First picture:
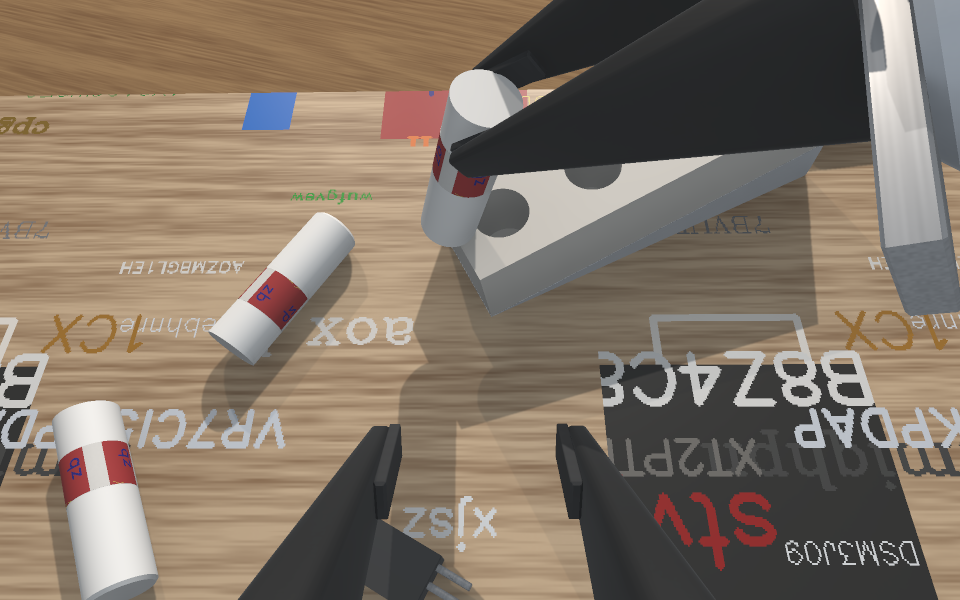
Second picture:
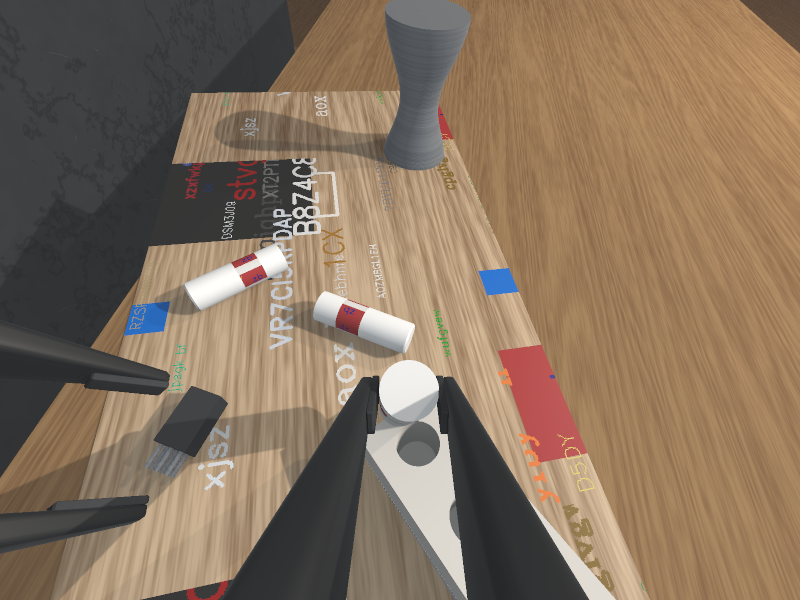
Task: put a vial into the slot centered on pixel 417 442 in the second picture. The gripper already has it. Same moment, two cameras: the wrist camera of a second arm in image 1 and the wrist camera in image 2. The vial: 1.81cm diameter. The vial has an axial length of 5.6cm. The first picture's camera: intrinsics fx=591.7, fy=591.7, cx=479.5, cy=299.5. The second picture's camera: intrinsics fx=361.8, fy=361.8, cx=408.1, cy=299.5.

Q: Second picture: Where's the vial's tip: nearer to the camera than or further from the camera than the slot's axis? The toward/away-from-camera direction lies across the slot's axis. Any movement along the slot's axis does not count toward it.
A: further

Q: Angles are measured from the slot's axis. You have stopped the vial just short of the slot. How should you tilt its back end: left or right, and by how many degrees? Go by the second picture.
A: Left, 4°

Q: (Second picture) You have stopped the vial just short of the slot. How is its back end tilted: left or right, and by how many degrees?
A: Right, 4°

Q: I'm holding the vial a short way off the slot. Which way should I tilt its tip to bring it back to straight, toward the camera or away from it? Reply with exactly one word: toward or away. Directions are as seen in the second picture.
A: toward

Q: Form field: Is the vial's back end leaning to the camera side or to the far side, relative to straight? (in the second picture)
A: The back end leans 20° to the camera side.

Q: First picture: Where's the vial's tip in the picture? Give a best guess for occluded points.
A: (448, 224)

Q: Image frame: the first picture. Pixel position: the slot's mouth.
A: (500, 212)

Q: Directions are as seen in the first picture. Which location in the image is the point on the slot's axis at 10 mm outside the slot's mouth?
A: (497, 195)

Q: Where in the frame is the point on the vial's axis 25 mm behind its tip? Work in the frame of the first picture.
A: (462, 177)

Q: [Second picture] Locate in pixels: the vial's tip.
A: (399, 405)

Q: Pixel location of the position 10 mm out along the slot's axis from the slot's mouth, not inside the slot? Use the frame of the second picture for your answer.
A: (418, 434)

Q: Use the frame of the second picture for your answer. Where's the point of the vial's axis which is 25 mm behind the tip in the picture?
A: (403, 399)

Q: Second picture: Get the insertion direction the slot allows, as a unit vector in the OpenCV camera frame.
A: [0.00, 0.65, 0.76]

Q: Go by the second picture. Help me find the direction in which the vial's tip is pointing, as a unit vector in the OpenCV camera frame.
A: [-0.07, 0.35, 0.93]

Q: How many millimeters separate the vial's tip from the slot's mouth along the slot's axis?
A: 3.0 mm

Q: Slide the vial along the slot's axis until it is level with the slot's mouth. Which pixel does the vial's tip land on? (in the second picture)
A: (399, 407)

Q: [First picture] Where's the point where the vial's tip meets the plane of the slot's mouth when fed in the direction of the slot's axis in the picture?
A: (450, 229)
